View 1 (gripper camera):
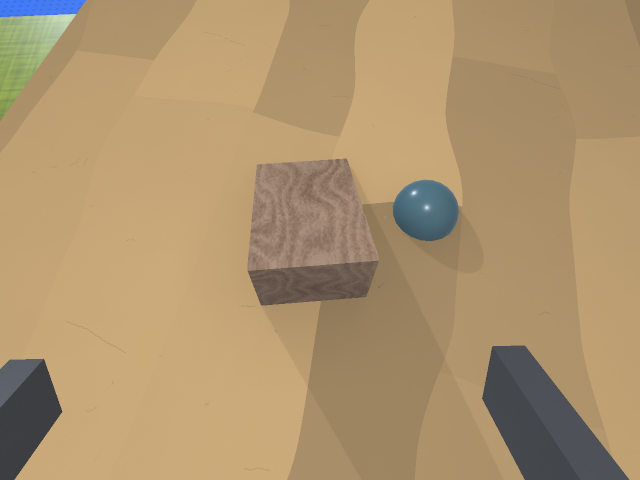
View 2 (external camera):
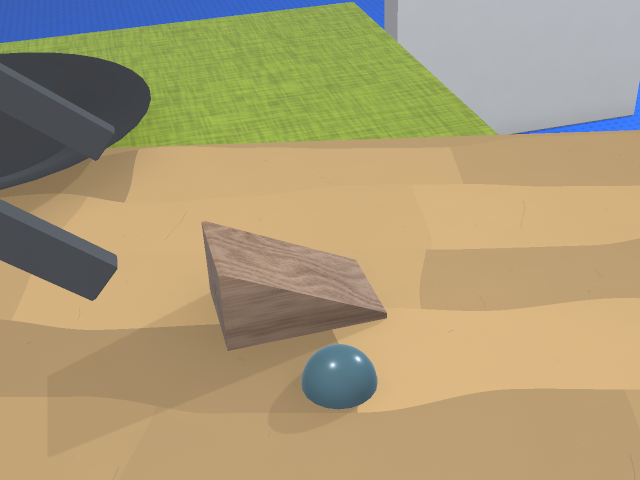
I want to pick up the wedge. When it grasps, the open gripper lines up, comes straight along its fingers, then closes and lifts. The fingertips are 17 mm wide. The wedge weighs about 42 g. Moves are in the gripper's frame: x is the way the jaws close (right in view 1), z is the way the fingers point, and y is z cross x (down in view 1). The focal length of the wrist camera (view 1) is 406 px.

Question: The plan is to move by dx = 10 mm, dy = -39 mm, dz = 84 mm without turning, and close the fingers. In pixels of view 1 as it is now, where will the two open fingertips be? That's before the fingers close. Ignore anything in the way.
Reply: (173, 154) and (439, 149)

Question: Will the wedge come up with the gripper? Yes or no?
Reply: No
